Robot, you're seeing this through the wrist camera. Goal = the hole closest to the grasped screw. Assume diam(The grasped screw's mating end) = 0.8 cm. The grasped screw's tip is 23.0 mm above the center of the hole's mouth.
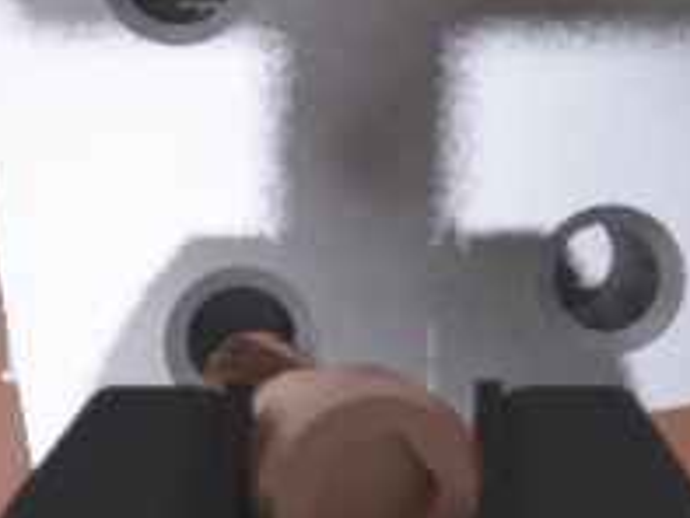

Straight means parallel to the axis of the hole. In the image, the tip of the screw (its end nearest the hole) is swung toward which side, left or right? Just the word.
left
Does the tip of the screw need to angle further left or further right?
Further right
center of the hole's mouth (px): (241, 343)
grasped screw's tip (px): (254, 383)
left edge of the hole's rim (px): (185, 343)
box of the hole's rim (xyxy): [185, 288, 296, 398]
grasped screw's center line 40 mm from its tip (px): (357, 479)
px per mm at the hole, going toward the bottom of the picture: 11.6
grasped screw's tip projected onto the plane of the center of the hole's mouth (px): (255, 343)
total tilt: 8°
